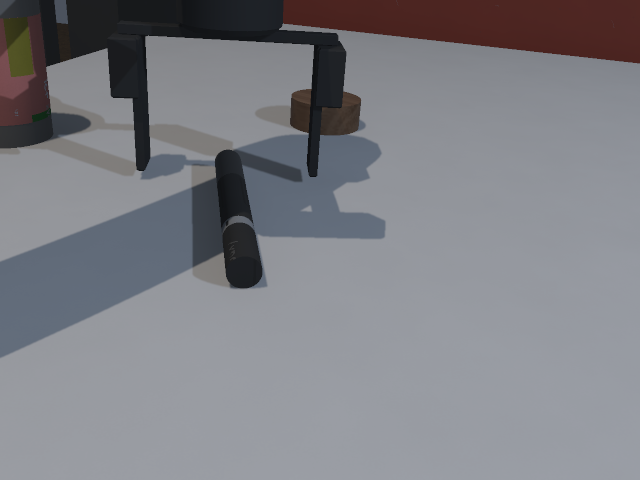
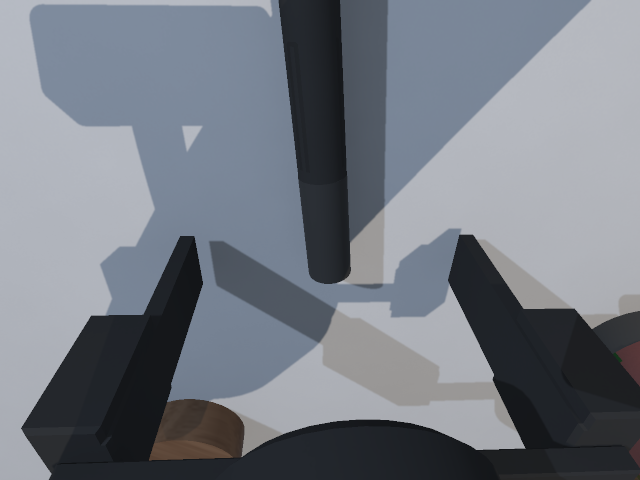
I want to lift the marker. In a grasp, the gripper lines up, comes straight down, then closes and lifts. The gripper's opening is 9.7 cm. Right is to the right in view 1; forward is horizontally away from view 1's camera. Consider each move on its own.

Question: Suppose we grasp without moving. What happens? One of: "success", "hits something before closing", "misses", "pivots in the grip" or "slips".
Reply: success

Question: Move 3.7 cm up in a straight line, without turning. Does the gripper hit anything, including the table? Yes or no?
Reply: No

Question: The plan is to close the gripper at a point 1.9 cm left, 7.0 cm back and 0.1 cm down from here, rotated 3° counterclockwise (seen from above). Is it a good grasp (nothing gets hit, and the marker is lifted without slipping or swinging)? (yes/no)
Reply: yes

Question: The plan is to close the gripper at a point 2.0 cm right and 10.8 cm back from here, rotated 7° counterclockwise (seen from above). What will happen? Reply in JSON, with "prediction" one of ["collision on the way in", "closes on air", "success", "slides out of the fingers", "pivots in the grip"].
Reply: {"prediction": "success"}

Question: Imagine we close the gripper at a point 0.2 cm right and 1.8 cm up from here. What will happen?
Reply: The fingers miss it, and close on air.

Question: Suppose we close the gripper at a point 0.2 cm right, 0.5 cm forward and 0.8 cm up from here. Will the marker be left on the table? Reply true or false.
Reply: true

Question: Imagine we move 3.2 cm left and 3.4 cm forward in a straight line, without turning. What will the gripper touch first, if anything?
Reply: Nothing

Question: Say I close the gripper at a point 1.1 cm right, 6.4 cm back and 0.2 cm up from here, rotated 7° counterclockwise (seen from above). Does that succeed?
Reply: Yes

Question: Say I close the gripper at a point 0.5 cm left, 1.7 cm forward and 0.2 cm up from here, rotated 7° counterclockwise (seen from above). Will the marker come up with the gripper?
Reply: No
